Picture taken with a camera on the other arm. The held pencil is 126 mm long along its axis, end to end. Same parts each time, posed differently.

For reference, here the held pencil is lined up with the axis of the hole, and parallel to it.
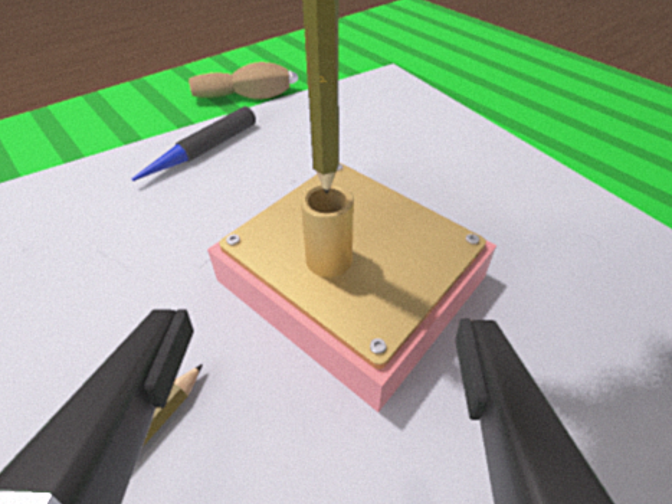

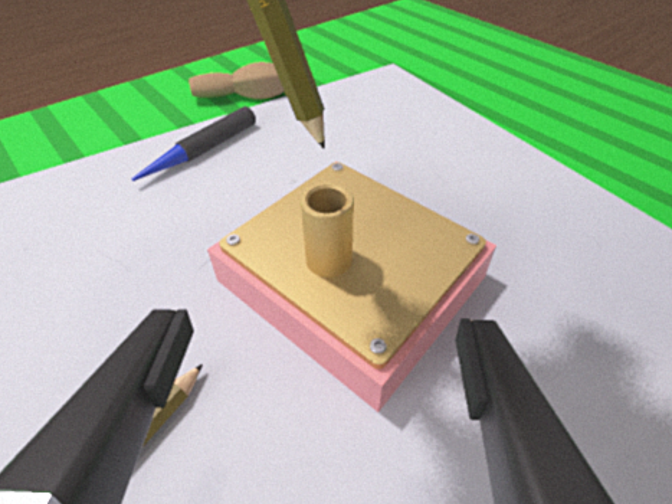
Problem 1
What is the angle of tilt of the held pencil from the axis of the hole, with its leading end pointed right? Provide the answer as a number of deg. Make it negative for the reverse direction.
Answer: 17.7

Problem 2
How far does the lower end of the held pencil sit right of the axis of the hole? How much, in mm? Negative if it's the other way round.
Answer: -0.6

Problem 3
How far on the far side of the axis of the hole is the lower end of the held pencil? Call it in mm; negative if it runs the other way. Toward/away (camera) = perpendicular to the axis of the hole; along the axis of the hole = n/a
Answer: -1.6

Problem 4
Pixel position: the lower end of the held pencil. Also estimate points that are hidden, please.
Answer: (323, 148)

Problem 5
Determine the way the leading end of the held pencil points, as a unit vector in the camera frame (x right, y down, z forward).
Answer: [0.30, 0.77, 0.57]

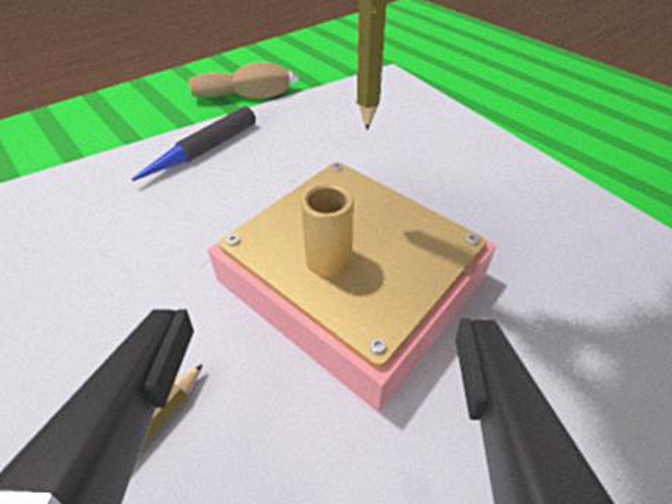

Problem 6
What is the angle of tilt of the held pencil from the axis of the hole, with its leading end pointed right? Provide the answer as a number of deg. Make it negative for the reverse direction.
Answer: 0.0

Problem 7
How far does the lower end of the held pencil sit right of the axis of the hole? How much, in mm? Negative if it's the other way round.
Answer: 15.2

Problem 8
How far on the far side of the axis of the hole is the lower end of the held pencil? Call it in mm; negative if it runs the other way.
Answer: 27.9

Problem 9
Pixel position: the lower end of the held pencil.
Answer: (367, 129)

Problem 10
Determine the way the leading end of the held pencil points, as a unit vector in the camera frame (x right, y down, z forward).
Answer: [-0.02, 0.72, 0.70]

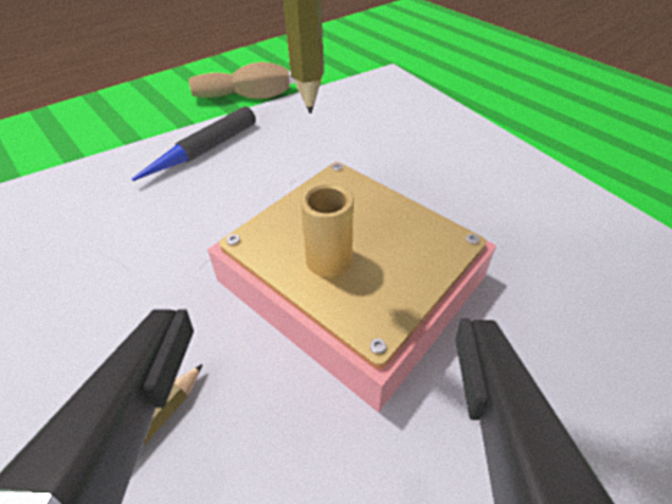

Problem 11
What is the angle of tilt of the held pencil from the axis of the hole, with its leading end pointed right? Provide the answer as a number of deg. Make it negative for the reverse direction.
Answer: 0.6

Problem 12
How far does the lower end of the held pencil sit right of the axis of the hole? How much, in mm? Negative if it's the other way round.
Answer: -4.3

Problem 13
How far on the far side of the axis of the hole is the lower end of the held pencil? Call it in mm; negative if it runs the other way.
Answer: -5.1

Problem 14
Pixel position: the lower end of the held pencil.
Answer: (310, 113)

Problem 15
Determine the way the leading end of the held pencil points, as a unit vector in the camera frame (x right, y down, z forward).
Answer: [-0.01, 0.71, 0.71]
